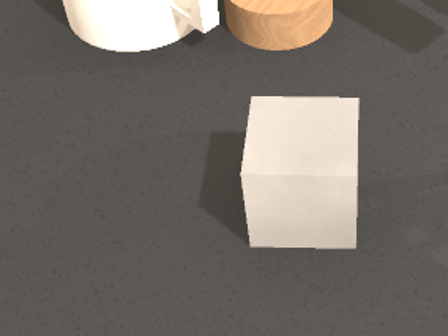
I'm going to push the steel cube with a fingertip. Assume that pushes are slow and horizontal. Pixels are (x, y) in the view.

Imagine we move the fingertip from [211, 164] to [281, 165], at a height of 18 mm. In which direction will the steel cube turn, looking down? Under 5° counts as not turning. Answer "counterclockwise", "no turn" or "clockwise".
clockwise
